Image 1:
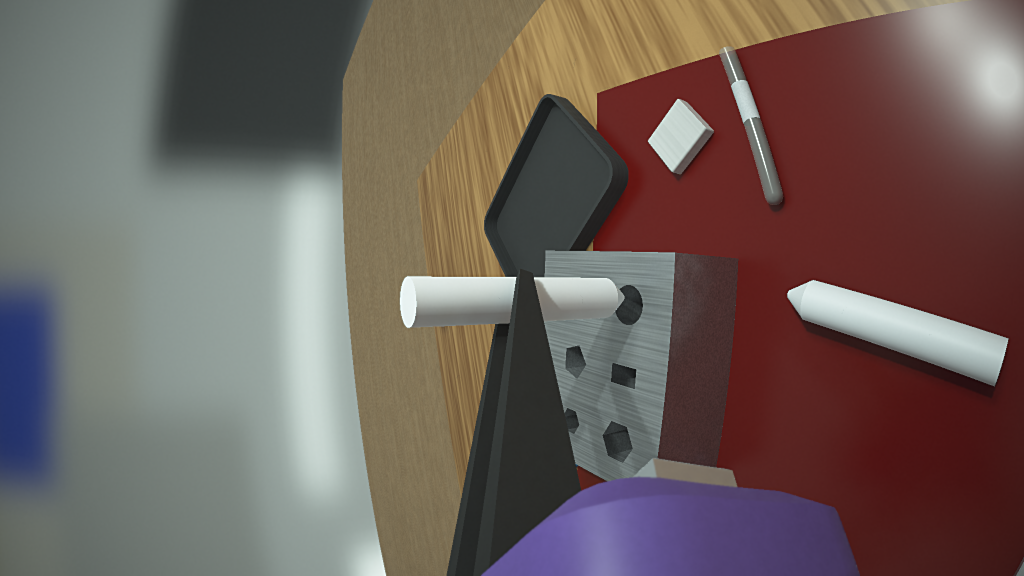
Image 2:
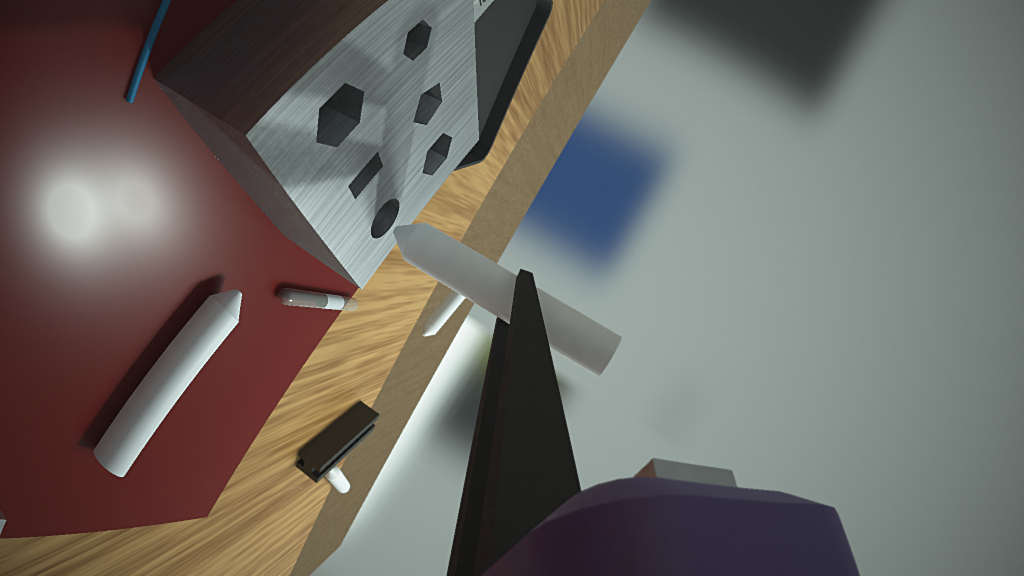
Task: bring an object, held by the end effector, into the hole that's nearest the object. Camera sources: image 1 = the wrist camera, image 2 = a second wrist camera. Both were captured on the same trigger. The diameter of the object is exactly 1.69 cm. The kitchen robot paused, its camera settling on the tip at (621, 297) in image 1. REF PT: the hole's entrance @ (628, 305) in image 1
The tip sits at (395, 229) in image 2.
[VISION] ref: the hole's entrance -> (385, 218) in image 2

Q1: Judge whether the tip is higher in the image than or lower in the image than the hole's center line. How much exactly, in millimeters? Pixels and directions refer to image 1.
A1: 3.4 mm higher
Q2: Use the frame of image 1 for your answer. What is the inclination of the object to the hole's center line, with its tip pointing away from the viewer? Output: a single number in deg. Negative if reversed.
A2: 0
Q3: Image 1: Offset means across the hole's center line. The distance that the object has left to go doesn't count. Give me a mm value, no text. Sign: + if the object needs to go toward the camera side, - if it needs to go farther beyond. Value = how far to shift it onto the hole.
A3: -1.0
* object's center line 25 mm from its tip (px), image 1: (577, 298)
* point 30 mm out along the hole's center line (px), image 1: (576, 306)
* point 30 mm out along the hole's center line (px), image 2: (447, 256)
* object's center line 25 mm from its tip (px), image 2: (447, 260)
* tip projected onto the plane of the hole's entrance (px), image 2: (386, 223)
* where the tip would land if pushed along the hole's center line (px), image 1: (629, 297)
